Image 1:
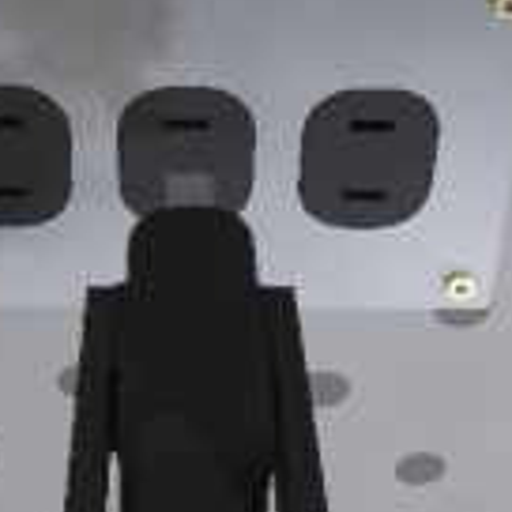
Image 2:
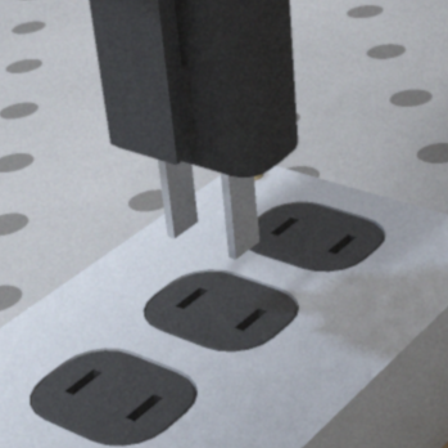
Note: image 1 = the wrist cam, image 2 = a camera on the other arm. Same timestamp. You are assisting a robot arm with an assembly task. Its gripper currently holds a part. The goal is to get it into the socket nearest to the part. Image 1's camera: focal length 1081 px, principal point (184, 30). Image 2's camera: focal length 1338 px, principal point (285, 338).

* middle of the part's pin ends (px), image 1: (187, 214)
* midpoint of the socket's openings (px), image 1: (185, 159)
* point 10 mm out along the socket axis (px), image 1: (186, 199)
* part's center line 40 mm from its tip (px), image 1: (192, 442)
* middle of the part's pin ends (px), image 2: (213, 240)
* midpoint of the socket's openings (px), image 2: (220, 308)
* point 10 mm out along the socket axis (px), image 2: (215, 258)
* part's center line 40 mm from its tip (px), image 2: (188, 6)
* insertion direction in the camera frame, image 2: [0.06, 0.81, 0.58]
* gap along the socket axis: 13.4 mm
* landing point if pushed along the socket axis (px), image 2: (220, 308)
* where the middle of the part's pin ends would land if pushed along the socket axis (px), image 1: (186, 159)
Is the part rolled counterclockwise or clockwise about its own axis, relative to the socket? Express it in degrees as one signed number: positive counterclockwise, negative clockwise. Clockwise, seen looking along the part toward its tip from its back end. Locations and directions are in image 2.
0
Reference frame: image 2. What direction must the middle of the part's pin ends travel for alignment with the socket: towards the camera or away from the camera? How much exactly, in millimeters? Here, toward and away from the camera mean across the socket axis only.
0.0 mm
